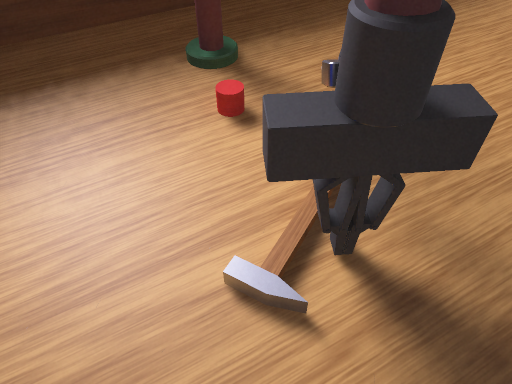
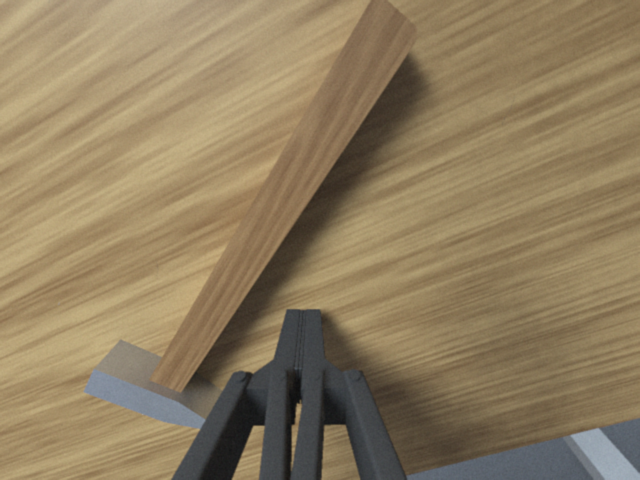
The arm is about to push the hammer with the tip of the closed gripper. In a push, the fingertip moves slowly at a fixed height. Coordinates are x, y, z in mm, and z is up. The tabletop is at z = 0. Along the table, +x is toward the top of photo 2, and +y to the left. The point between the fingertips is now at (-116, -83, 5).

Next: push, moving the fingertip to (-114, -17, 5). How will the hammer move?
It slides, and turns counterclockwise by about 30° (seen from above).
